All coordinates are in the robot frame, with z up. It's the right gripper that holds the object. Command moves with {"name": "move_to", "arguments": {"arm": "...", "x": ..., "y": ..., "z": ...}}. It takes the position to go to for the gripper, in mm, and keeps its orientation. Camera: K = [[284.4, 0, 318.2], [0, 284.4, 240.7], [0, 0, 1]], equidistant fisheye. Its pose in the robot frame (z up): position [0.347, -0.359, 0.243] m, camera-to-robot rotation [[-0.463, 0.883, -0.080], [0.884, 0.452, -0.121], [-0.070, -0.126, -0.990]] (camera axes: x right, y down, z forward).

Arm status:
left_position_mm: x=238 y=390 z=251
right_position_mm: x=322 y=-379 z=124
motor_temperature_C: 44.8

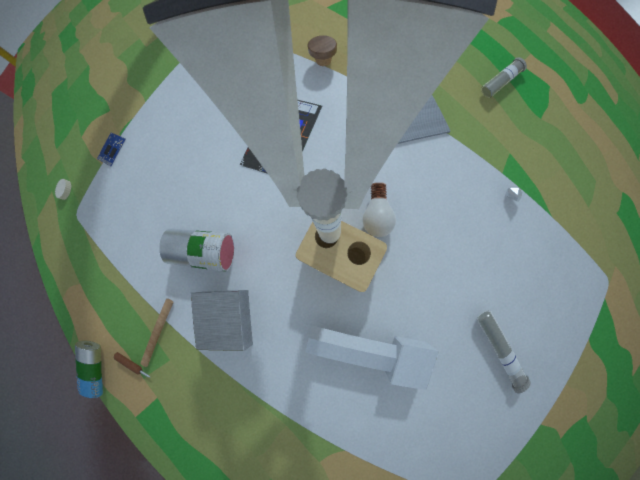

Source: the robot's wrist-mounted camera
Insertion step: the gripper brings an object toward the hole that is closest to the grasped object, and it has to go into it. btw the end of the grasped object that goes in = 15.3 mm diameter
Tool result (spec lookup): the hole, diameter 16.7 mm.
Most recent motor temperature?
44.8 C
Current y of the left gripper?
390 mm
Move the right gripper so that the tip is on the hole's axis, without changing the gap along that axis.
{"name": "move_to", "arguments": {"arm": "right", "x": 326, "y": -380, "z": 124}}
